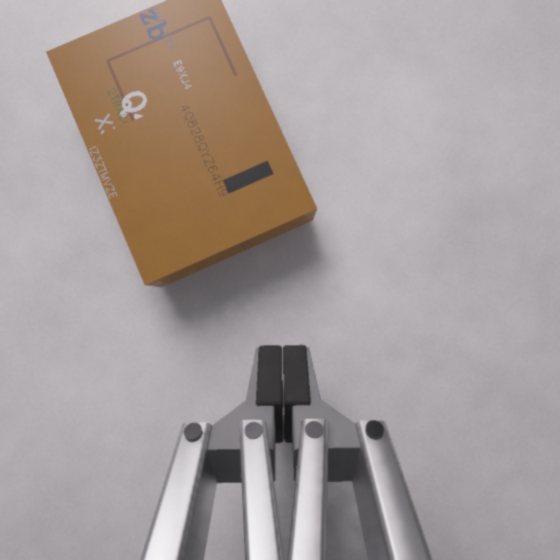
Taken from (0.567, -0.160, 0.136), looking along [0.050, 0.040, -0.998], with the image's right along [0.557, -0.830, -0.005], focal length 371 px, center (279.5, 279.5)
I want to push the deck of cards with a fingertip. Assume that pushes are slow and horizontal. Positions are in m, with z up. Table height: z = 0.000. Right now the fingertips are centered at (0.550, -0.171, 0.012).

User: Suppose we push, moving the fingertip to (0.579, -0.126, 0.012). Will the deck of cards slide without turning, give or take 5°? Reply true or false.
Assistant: true
